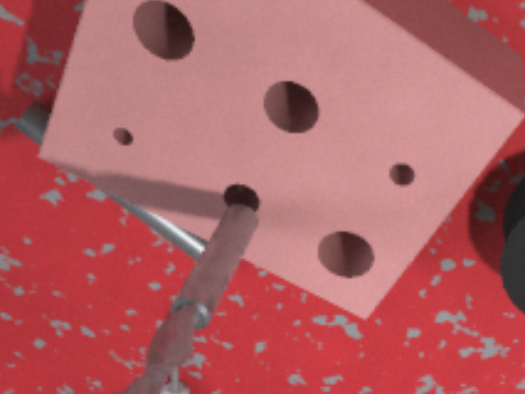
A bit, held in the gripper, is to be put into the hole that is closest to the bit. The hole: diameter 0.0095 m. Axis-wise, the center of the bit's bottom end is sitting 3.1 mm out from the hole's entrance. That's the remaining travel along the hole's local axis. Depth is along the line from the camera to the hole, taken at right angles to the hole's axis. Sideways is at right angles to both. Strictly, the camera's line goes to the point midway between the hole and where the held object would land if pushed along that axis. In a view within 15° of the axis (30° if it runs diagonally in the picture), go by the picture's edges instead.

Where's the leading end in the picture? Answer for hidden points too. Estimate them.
(242, 217)
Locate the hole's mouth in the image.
(241, 199)
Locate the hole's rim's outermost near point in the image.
(246, 186)
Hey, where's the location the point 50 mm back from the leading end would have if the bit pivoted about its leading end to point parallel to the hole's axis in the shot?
(196, 344)
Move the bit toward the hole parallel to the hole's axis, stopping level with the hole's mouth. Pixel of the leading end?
(245, 210)
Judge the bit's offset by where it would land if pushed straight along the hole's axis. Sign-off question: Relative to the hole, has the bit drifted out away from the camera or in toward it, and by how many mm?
Out away from the camera, 2.9 mm
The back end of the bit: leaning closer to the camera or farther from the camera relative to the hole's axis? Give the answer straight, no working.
closer
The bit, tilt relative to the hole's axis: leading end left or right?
right
